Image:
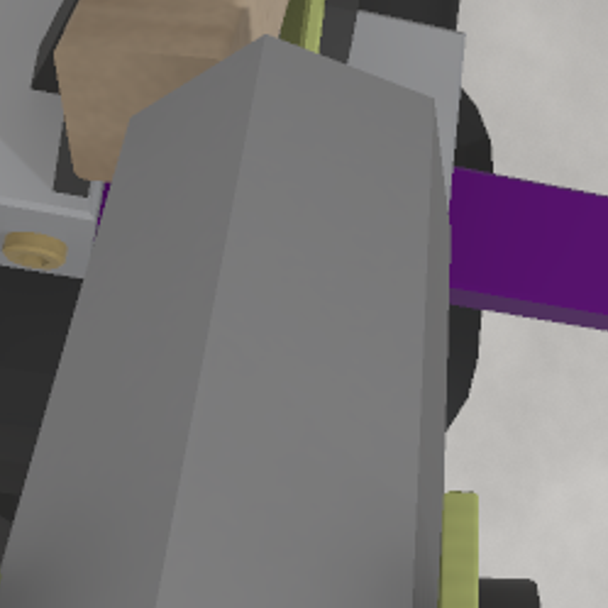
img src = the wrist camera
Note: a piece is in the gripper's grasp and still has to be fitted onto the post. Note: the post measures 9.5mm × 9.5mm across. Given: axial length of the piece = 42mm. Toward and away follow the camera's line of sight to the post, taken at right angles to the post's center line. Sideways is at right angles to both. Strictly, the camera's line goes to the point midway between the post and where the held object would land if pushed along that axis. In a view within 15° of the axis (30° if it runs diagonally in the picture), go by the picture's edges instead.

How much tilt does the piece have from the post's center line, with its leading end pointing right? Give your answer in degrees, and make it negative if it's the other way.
-3.6
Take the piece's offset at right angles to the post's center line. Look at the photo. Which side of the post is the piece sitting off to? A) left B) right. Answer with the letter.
B
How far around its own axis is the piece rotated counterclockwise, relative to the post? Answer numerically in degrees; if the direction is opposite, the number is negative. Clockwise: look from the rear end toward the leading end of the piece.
-22.5
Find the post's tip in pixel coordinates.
(146,121)
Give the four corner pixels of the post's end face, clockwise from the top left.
(51,45), (224,59), (234,192), (75,179)
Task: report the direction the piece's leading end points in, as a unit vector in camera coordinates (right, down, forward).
[0.00, -0.68, 0.73]
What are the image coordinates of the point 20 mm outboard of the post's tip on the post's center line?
(48,377)
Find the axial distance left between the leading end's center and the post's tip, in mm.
2
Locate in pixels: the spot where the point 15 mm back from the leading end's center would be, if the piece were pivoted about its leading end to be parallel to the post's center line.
(248,364)
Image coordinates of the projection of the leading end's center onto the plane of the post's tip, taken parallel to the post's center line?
(300,155)
